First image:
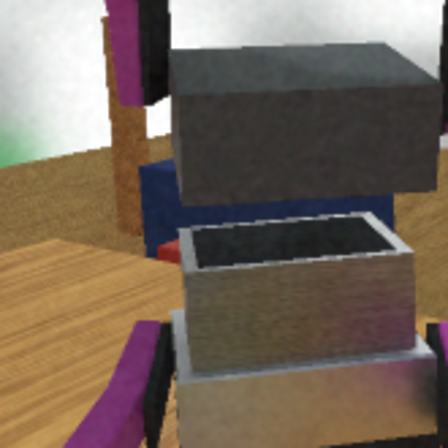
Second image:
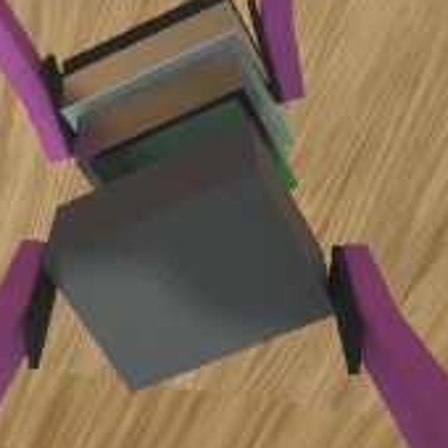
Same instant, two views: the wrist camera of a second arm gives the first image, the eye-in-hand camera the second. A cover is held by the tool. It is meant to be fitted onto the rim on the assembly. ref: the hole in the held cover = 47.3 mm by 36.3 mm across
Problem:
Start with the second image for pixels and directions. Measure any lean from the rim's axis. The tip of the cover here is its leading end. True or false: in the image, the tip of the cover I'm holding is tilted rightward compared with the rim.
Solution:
True
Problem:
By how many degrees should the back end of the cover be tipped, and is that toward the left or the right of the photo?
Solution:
5°, toward the right.
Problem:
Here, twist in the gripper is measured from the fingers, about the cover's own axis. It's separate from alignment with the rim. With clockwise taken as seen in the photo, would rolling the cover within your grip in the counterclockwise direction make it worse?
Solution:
Yes
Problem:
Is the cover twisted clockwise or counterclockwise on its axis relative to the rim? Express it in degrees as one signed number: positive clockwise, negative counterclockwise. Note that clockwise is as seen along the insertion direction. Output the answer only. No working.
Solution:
-1
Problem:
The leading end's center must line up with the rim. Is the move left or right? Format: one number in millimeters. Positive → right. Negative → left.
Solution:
1.4
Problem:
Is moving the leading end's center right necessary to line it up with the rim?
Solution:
Yes
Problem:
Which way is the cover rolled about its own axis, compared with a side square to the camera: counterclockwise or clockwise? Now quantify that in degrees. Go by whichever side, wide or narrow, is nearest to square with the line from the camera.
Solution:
Counterclockwise, 28 degrees
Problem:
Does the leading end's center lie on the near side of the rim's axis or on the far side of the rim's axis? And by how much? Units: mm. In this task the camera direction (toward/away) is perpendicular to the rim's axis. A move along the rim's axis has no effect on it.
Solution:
Far side, 3.7 mm
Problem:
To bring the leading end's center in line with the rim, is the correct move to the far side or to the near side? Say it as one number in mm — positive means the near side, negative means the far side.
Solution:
3.7
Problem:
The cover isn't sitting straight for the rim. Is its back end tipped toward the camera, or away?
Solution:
Toward
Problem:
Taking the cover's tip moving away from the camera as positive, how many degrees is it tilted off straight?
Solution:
9°
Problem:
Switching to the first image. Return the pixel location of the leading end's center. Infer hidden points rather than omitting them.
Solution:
(293, 165)
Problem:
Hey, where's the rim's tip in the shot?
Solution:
(287, 239)
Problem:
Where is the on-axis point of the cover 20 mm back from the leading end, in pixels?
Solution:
(294, 77)
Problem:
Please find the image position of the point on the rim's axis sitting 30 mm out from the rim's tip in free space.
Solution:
(280, 103)
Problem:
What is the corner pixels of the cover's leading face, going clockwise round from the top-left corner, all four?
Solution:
(170, 142), (380, 132), (436, 192), (182, 207)
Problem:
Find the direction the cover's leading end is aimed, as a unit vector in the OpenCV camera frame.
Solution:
[0.00, 0.95, 0.32]
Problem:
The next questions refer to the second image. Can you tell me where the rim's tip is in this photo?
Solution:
(188, 175)
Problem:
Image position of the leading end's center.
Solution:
(190, 228)
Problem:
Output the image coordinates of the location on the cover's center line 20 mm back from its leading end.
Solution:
(190, 281)
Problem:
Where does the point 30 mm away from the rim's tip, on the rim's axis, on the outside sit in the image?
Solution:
(201, 259)
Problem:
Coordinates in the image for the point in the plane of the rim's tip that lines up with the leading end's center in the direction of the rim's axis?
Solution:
(184, 187)
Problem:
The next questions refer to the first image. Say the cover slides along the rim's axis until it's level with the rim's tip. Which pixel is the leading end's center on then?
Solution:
(296, 234)
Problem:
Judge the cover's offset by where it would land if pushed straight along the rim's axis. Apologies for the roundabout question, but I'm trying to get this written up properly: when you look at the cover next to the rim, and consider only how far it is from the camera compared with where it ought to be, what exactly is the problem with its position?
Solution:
It's too far from the camera
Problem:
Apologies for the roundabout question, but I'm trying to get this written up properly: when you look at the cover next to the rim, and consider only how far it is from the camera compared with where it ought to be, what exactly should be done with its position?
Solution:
Move it closer to the camera
